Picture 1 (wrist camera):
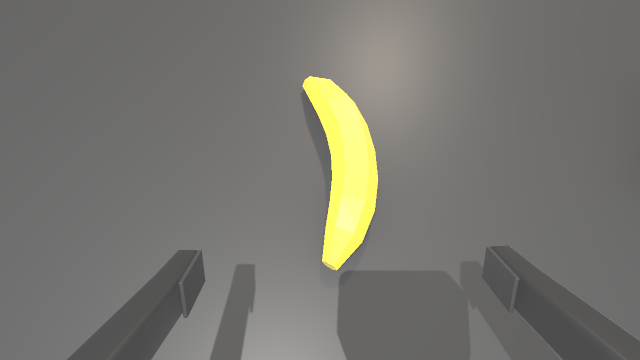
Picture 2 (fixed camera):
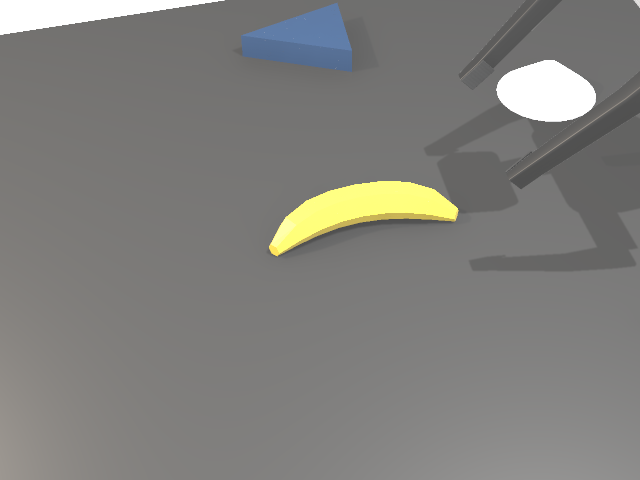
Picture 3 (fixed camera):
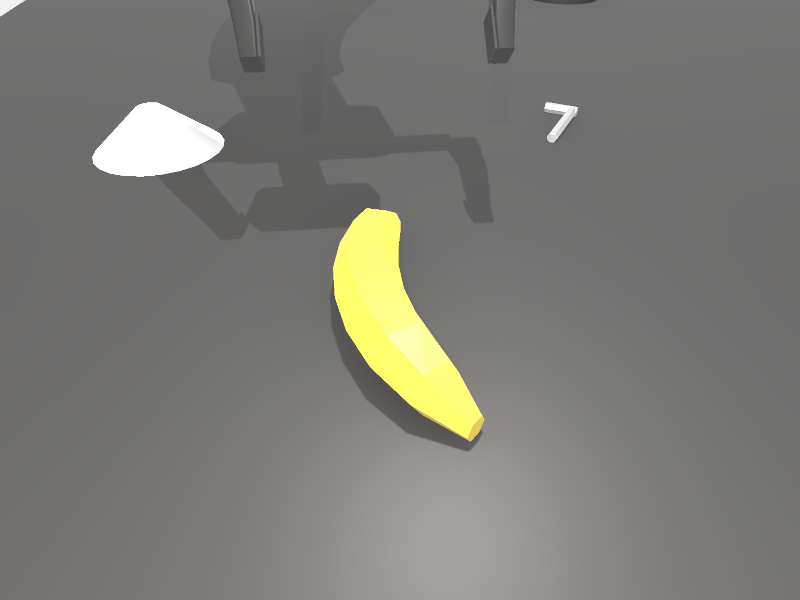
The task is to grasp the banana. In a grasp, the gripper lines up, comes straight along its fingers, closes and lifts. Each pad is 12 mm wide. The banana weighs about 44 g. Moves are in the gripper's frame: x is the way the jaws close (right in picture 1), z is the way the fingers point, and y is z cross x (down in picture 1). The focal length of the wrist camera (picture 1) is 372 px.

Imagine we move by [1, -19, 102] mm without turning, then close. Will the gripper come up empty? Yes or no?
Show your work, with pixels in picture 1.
Open fingertips: [249, 147] and [414, 145]
Their height above the table: 14 mm
Way in: clear.
The fingers overlap it by 19 mm from their tips.
Width at the pads: 26 mm
Once gripped, the pads press on it head-on.
Weight: about 44 g
Center of mass: [344, 154]
The pads can hold that.
Answer: No

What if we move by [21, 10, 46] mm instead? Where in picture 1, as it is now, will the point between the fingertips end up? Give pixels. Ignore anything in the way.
[381, 231]

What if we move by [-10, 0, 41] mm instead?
[315, 216]

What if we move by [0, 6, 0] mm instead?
[344, 279]
